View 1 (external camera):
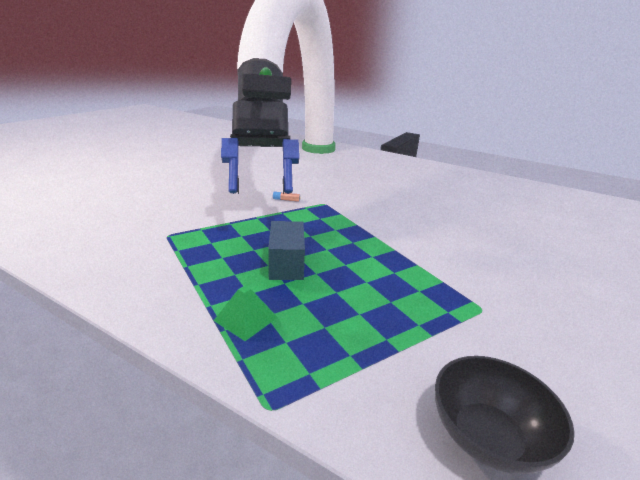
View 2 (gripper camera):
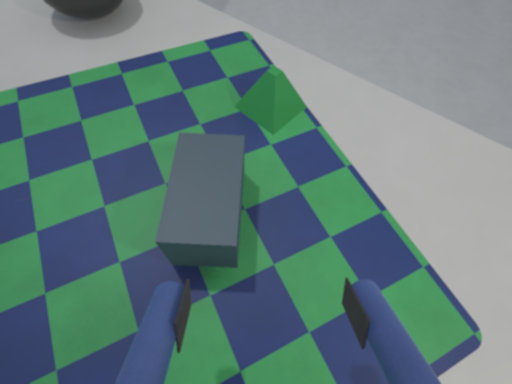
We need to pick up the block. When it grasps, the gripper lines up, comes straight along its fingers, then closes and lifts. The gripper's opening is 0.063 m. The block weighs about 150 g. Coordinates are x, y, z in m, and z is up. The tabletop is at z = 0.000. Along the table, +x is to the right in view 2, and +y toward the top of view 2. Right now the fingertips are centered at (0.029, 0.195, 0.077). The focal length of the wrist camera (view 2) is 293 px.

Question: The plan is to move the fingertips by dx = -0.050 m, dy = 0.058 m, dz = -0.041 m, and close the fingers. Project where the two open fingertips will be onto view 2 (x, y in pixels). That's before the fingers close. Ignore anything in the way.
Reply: (130, 207) and (232, 207)

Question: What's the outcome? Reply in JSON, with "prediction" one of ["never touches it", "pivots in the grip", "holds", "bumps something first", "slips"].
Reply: {"prediction": "bumps something first"}

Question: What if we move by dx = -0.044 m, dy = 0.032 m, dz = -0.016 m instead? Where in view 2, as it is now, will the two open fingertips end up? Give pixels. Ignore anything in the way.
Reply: (113, 231) and (238, 231)

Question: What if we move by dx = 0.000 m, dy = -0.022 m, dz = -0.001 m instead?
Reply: (185, 352) and (350, 349)

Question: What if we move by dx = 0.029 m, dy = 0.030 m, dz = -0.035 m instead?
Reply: (258, 248) and (367, 248)

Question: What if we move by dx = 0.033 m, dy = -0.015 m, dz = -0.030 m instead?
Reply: (266, 339) and (396, 336)

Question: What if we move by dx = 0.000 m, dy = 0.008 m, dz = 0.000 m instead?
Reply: (192, 271) and (340, 270)

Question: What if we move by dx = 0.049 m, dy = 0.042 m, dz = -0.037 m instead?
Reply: (291, 232) and (395, 231)

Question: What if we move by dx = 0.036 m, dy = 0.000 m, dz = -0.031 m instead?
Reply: (273, 304) and (396, 303)

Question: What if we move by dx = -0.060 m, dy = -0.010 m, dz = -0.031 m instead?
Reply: (70, 325) and (203, 323)
